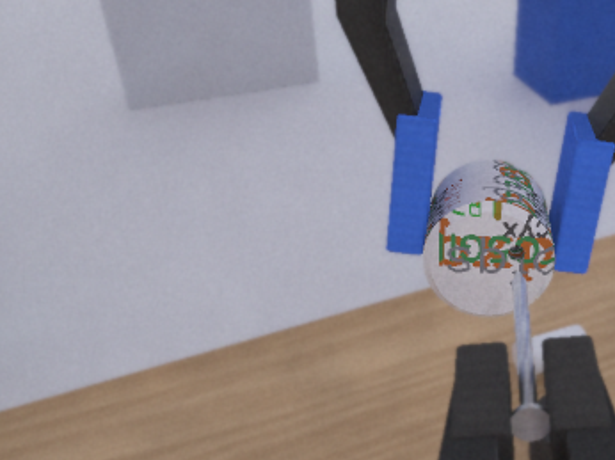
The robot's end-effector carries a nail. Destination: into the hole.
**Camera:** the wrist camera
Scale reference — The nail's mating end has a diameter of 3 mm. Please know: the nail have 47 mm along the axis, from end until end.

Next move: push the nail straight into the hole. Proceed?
Yes. It's lined up and straight, so push it straight in.
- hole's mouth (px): [516, 252]
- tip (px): [518, 271]
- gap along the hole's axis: 8.4 mm
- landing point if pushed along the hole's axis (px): [516, 252]
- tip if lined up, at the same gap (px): [517, 271]
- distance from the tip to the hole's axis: 0.1 mm
